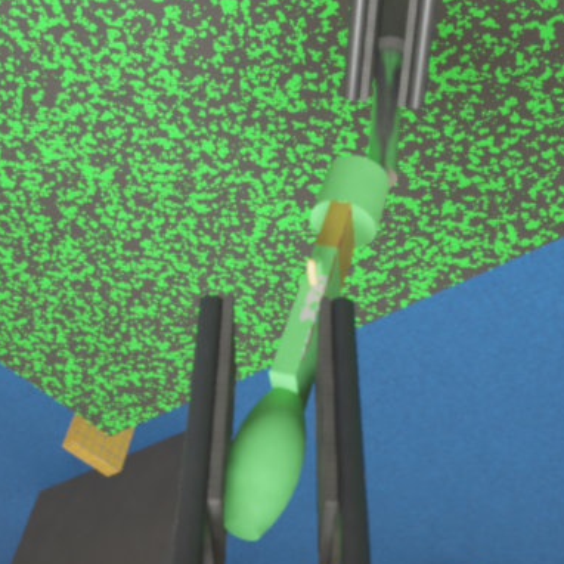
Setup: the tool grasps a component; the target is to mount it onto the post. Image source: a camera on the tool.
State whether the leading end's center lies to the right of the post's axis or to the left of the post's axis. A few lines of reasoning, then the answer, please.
Leading end at (358, 178), post at (381, 177)
Gap along the axis ≈ 1.0 mm
Pushed straight on, it lands at (358, 174)
Its miss has a component of 22.8 px left
Scale that way ≈ 5.75 px/mm
Offset = 22.8 / 5.75 = 4.0 mm
Answer: left

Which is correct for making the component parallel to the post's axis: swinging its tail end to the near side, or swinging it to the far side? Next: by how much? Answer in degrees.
0°

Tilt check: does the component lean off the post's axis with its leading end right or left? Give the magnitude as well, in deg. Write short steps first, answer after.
Leading end at (358, 178)
50 mm back along its center line: (271, 441)
If it were straight, that would be at (330, 455)
The difference has a component of 60.7 px left
At about 7.76 px/mm, that's 60.7 / 7.76 = 7.8 mm
Its tail end leans asin(7.8 / 50) = 9° that way, so its leading end points right
Answer: right, 9°
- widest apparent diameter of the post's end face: 31 px
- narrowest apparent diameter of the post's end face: 22 px
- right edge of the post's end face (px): (397, 178)
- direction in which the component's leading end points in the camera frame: [0.29, -0.60, 0.74]
